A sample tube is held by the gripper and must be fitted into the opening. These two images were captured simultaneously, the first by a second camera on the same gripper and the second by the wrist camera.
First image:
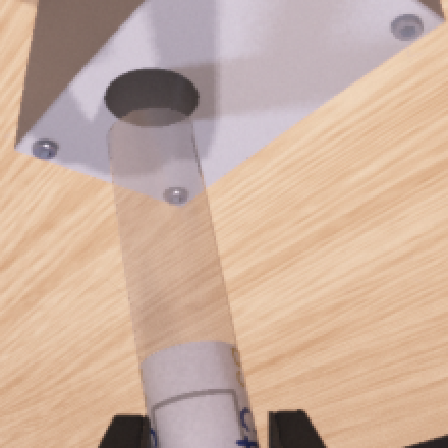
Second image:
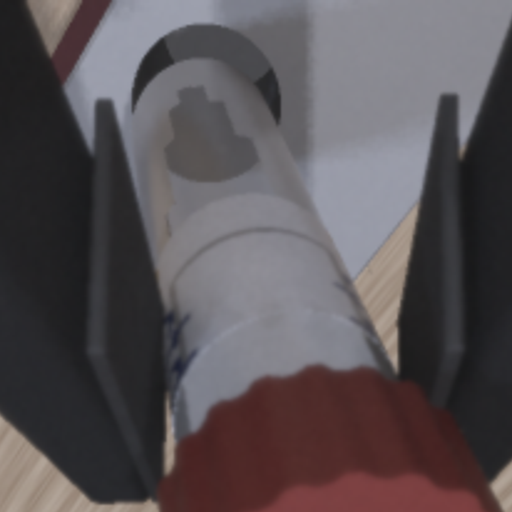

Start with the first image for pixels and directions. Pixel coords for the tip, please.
[149, 131]

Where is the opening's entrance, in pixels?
[151, 99]

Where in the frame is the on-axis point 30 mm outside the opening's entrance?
[147, 221]

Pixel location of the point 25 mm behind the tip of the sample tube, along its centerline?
[167, 235]

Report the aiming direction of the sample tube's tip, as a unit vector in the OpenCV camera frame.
[-0.20, -0.92, 0.34]

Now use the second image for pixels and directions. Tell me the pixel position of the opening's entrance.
[206, 106]

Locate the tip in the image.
[201, 132]

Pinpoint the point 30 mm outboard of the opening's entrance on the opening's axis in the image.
[189, 182]

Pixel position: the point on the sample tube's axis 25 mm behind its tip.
[221, 198]

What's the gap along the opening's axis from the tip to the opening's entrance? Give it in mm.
8.0 mm

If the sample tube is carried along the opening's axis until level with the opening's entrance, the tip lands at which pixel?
[204, 114]

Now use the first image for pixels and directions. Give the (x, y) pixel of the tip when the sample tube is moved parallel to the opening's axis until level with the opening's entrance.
[150, 102]

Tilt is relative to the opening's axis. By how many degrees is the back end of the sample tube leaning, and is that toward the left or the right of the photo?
8.8°, toward the right.

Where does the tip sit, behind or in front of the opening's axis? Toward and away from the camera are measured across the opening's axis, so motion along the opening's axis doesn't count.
Behind

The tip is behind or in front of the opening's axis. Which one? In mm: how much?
1.0 mm behind

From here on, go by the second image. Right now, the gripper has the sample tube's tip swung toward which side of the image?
Left

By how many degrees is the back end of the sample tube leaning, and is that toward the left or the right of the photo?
8.5°, toward the right.
